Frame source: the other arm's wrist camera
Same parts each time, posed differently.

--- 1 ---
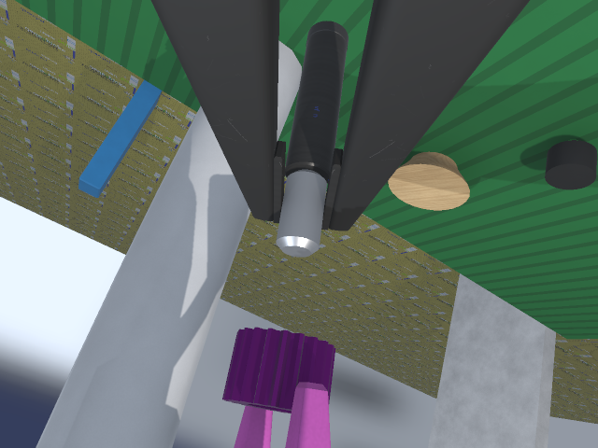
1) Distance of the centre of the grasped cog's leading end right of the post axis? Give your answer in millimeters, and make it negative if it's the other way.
1
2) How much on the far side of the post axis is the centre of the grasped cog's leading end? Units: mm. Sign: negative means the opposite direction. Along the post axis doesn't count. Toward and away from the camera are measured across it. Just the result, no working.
5
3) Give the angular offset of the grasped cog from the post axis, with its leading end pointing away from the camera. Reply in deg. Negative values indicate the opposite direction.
1
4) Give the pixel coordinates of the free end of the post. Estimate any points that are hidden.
(296, 251)
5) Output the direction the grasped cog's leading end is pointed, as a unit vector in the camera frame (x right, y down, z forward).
[0.16, -0.88, 0.44]

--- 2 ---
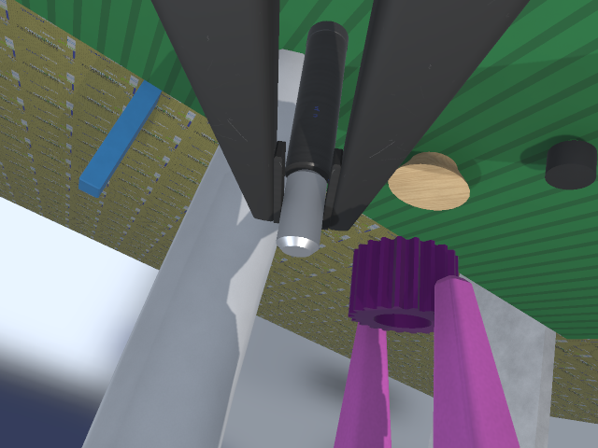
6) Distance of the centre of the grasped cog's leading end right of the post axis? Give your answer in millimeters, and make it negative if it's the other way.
30
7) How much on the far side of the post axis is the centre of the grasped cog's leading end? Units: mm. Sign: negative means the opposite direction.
-4
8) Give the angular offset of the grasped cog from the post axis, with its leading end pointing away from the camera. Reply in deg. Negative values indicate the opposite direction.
0
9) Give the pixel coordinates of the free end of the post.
(296, 251)
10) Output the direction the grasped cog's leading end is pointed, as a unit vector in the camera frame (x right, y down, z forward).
[0.13, -0.90, 0.42]

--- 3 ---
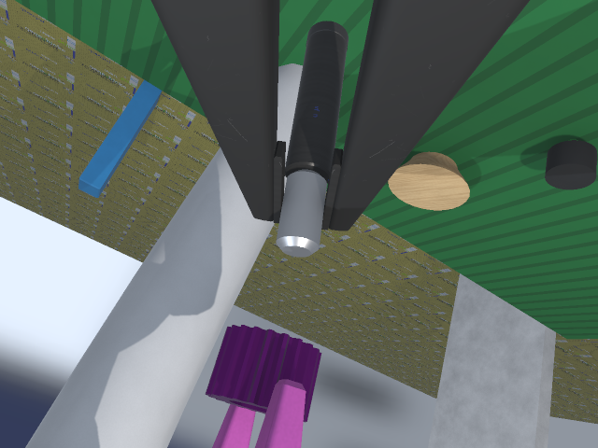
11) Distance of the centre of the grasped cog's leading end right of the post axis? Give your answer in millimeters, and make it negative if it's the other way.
-3
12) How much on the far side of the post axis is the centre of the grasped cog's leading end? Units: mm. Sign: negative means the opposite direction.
7
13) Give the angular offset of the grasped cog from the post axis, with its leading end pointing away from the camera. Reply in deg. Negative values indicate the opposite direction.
3
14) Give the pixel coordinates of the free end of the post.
(296, 251)
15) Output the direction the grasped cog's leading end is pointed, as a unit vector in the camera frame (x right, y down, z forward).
[0.24, -0.85, 0.46]

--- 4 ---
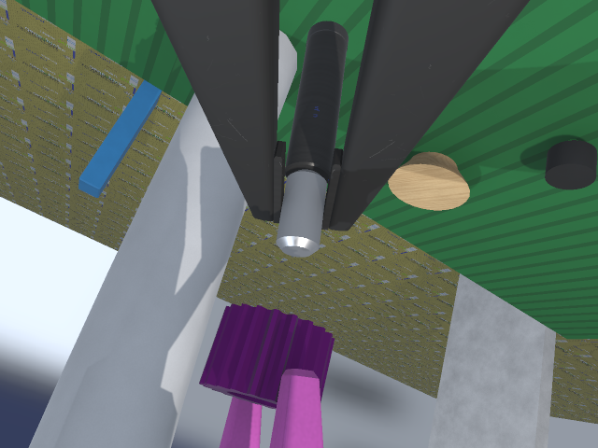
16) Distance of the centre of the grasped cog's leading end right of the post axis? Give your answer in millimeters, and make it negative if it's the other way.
-2
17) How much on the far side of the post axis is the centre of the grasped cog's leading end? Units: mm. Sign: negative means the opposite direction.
-11
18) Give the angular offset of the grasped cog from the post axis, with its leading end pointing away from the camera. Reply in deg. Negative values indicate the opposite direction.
2
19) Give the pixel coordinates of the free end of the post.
(296, 251)
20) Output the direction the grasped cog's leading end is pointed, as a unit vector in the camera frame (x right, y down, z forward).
[0.25, -0.86, 0.45]

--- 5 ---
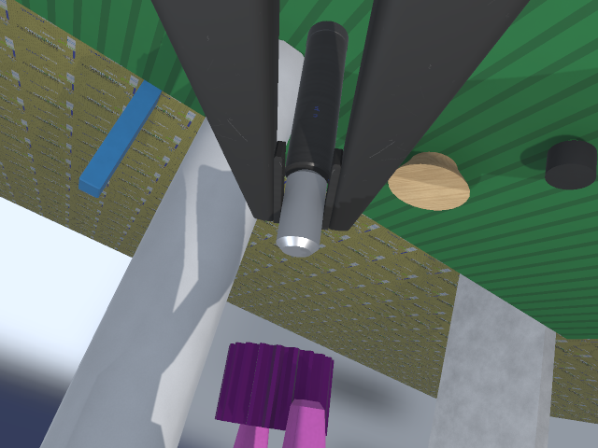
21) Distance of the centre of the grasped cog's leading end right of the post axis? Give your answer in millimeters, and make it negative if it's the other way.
0
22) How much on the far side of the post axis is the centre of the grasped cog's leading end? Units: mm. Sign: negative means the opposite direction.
0
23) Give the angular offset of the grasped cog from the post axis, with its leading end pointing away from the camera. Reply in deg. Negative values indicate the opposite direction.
0
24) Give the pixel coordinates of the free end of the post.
(296, 251)
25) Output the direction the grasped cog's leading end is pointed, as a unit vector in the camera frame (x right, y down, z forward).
[0.13, -0.90, 0.42]

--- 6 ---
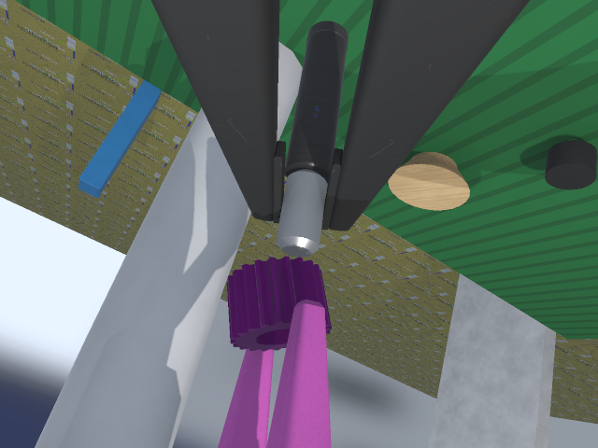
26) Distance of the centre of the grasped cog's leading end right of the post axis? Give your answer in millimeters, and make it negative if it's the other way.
-5
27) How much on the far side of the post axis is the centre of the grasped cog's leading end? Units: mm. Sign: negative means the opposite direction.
4
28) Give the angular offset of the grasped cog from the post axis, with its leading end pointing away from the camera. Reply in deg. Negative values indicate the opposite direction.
7
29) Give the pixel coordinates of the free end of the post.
(296, 251)
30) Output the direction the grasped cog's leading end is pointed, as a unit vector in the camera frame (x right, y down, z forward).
[-0.14, -0.86, 0.50]

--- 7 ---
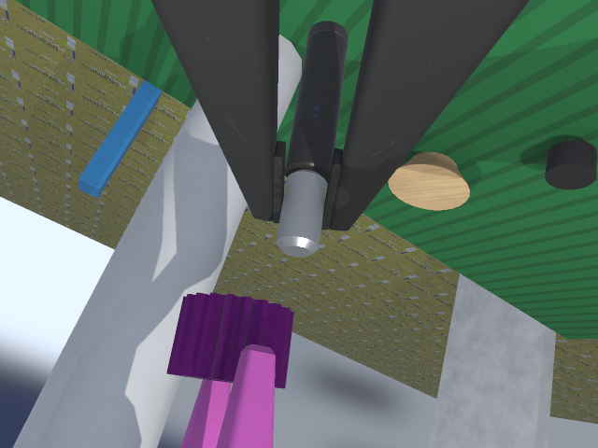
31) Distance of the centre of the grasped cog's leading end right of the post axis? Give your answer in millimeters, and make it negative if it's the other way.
-12
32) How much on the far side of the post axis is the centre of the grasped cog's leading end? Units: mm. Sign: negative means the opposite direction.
-9
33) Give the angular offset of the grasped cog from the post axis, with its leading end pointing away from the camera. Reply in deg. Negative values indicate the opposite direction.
-3
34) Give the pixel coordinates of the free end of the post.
(296, 251)
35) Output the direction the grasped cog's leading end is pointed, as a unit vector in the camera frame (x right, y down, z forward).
[0.11, -0.92, 0.38]

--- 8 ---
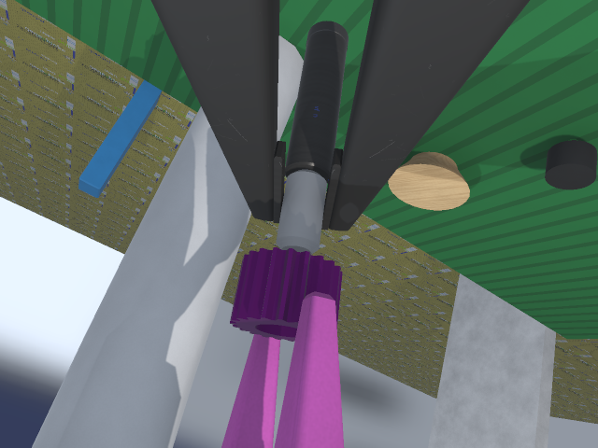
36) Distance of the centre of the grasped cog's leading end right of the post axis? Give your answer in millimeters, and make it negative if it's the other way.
-1
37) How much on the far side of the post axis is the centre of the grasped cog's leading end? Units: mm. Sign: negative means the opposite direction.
-4
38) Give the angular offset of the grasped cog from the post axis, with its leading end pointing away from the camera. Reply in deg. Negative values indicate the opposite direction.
0
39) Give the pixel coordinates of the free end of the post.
(296, 251)
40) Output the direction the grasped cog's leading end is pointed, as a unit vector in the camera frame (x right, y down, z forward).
[0.13, -0.90, 0.42]
